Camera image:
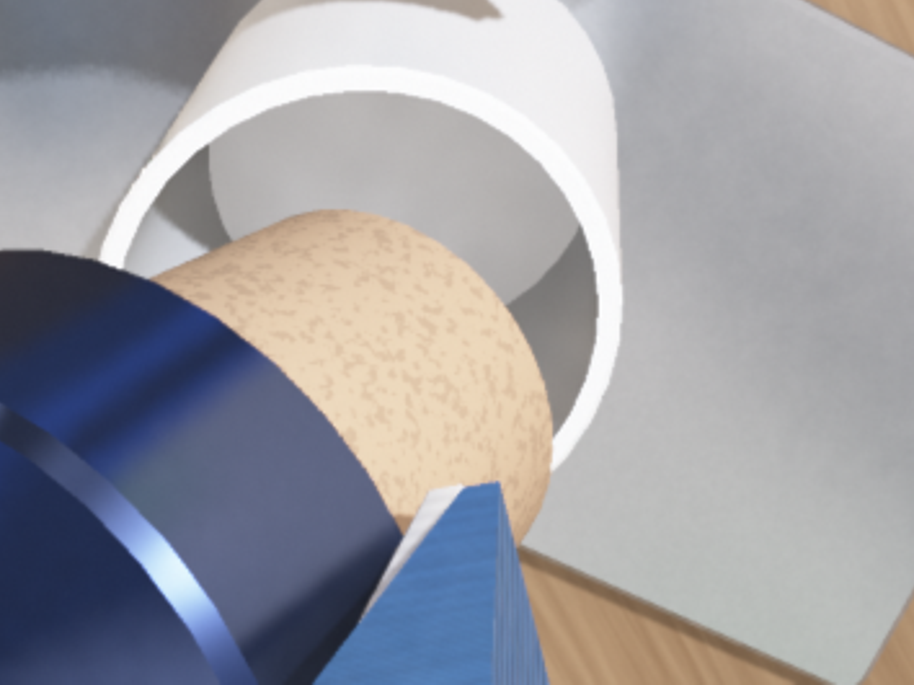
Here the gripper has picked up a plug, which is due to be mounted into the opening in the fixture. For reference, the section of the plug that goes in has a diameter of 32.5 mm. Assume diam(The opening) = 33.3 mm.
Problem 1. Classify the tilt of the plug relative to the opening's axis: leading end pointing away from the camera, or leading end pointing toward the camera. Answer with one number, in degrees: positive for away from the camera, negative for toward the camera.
-15

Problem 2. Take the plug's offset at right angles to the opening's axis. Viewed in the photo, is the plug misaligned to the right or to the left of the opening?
Right

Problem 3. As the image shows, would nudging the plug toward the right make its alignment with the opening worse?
Yes

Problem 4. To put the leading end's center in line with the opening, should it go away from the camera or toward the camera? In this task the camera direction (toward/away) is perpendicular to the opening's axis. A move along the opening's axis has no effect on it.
toward

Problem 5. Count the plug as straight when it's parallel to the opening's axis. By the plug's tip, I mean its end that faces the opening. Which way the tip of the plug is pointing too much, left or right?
It points too much to the right.

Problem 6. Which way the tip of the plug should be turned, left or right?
It should be turned to the left.

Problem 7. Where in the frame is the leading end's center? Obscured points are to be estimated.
(376, 398)

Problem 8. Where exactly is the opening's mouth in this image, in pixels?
(361, 318)

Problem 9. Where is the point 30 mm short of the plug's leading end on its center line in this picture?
(54, 665)

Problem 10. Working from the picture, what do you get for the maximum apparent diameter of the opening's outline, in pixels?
486 px

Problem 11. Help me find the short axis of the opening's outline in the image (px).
445 px

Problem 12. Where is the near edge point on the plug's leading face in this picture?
(398, 222)

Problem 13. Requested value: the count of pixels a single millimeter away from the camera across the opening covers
13.7

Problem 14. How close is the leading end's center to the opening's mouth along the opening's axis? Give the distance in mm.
7 mm

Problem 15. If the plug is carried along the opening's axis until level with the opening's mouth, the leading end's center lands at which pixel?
(386, 356)
